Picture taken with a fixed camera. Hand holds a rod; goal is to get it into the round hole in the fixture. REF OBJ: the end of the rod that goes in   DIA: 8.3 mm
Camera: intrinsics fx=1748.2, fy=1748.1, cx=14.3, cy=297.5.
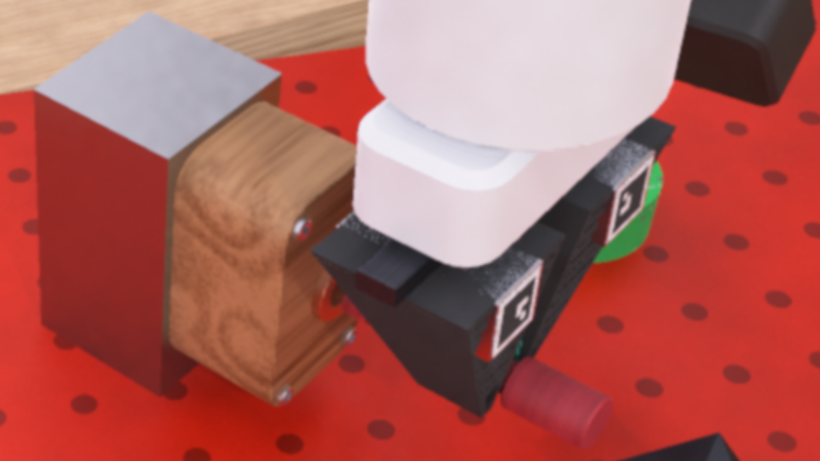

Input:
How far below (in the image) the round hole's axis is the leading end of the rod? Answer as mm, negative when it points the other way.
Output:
0.9
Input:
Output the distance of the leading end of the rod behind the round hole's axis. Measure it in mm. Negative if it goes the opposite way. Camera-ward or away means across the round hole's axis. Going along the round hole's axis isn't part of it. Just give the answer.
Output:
-0.9
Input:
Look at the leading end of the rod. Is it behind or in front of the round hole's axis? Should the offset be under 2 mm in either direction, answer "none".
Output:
none
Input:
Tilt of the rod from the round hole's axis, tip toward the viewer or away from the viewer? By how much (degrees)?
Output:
Away, 2°
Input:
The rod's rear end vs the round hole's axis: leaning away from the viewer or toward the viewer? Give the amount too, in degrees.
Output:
Toward, 2°
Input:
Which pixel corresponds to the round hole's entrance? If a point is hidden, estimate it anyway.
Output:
(343, 288)
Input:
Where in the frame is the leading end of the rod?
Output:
(351, 296)
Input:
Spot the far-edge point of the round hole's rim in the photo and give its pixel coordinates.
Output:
(350, 291)
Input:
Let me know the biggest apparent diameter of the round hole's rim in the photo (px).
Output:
45 px
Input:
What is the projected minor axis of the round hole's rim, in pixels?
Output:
17 px
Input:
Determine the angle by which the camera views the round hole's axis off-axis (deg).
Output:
68°
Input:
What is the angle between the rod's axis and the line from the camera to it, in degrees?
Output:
67°
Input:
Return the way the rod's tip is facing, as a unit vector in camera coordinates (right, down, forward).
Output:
[-0.72, -0.43, 0.54]
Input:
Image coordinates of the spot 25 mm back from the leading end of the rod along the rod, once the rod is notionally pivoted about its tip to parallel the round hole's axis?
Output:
(439, 343)
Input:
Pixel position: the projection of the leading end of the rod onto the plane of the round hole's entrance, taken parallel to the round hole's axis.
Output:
(340, 290)
